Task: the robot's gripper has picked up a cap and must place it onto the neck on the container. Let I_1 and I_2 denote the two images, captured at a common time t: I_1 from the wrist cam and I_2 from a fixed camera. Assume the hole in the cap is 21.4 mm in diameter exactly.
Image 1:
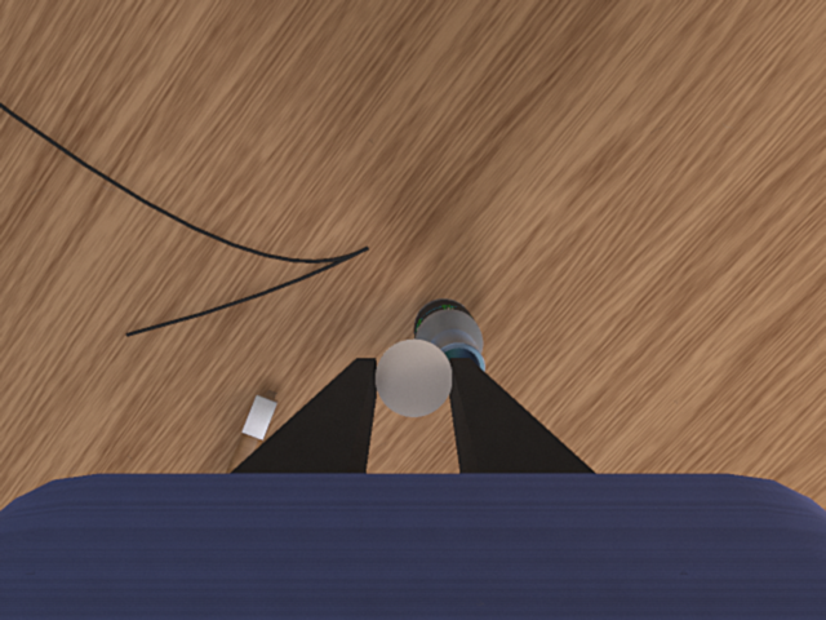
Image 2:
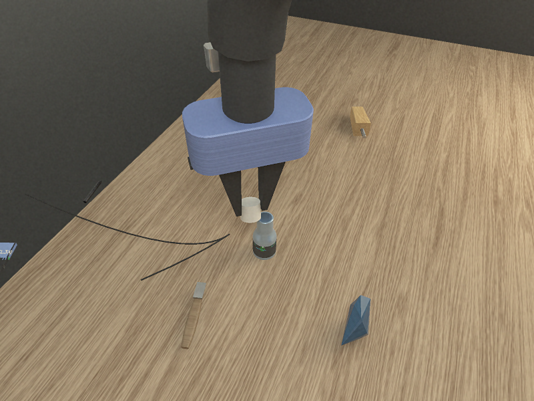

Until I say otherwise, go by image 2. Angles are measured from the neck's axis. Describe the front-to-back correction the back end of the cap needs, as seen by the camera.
Leaning toward the camera

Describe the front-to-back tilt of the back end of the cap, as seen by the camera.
Leaning away from the camera

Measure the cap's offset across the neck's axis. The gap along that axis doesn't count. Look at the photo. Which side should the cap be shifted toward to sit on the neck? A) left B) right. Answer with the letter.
B

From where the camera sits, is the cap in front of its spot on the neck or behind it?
in front

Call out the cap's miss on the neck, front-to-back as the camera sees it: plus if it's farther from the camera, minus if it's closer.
-4.9 mm

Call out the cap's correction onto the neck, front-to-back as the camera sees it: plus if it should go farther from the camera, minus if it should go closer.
+4.9 mm

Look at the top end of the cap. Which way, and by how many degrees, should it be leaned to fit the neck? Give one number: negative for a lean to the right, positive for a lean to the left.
-2.7°
